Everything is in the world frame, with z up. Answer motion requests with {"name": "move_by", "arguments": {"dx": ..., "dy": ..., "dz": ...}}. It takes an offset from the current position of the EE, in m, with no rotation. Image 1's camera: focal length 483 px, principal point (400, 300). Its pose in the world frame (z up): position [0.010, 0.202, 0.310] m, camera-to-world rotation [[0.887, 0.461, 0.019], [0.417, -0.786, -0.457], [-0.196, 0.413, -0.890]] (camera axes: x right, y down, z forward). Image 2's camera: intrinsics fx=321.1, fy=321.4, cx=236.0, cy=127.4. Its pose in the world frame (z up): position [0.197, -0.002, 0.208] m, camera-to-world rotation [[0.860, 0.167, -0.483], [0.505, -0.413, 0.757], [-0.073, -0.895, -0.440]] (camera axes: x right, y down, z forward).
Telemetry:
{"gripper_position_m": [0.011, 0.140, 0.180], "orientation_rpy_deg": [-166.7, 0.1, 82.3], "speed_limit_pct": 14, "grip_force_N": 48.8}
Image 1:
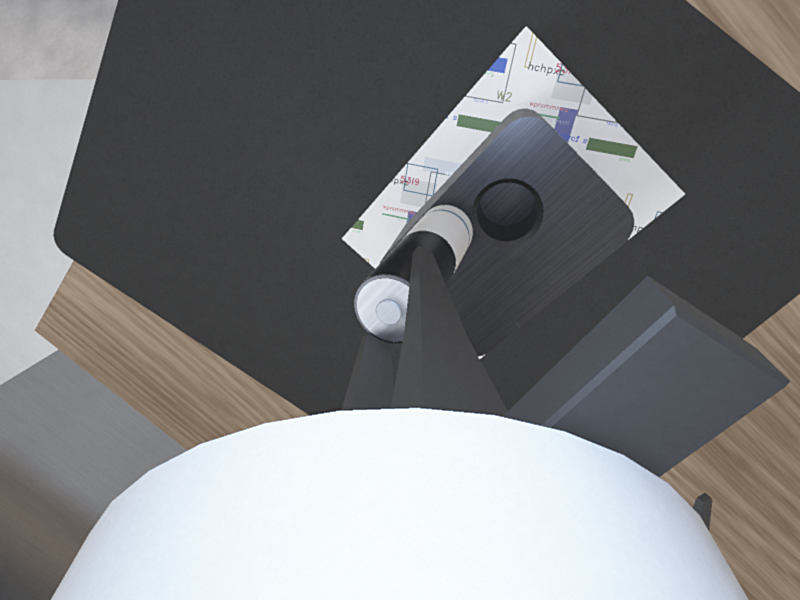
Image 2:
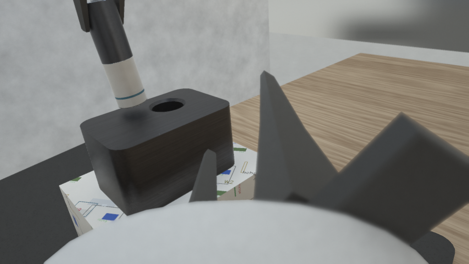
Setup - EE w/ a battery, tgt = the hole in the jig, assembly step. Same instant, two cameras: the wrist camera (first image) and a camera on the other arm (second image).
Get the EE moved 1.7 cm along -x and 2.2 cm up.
{"name": "move_by", "arguments": {"dx": -0.017, "dy": 0.000, "dz": 0.022}}
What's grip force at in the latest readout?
48.8 N
